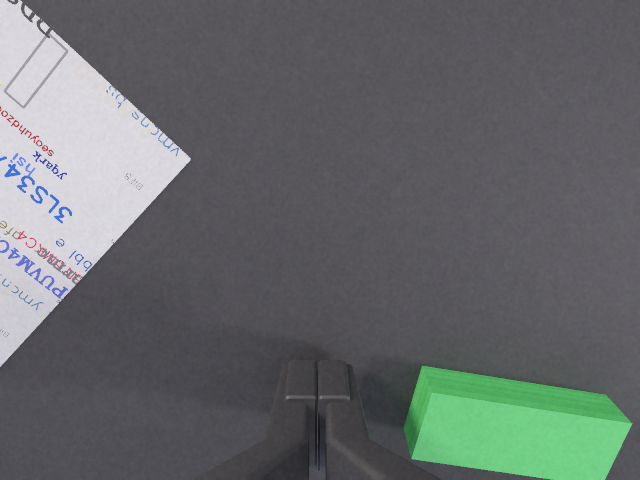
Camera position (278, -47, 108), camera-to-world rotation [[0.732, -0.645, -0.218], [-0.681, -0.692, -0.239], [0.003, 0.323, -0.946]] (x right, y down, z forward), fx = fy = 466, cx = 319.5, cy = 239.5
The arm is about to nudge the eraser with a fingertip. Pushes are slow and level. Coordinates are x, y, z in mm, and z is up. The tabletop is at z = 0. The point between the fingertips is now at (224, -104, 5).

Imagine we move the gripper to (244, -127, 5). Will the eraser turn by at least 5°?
No.

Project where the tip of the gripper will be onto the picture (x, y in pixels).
(428, 404)

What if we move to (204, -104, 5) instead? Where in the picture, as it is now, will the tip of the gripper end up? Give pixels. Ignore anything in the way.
(265, 436)

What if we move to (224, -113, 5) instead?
(340, 416)
